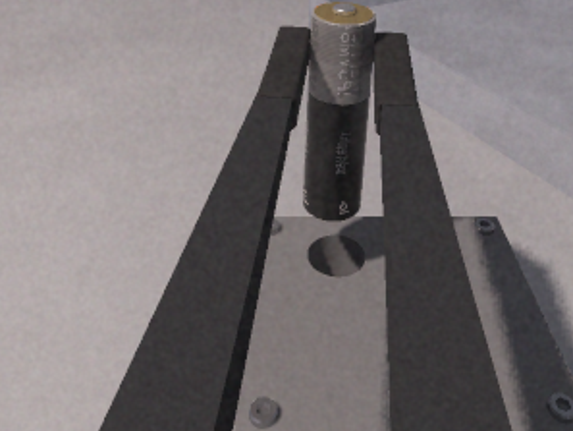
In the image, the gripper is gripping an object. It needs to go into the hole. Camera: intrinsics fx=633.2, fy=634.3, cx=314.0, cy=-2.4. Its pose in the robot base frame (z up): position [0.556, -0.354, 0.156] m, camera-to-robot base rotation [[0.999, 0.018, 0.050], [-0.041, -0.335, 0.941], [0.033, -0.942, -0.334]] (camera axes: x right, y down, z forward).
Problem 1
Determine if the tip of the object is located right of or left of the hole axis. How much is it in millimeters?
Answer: 1.9 mm left
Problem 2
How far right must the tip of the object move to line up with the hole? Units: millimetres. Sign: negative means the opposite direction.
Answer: 1.9
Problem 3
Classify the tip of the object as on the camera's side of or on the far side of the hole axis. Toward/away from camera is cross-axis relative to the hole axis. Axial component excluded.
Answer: camera's side
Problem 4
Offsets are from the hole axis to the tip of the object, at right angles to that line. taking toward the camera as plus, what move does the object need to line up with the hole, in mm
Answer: -1.1 mm
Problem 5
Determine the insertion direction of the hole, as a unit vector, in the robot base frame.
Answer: [0.00, 0.00, -1.00]
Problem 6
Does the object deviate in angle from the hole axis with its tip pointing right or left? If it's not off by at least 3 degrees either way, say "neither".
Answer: neither
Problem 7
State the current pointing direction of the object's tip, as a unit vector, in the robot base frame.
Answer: [-0.01, 0.00, -1.00]
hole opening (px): x=336, y=255
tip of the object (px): x=331, y=203
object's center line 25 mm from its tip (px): x=337, y=113
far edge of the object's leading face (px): x=332, y=185
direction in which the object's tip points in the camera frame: [-0.05, 0.94, 0.34]
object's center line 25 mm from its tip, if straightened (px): x=336, y=113
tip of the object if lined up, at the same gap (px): x=339, y=200
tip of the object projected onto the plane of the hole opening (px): x=328, y=257
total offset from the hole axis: 2.2 mm
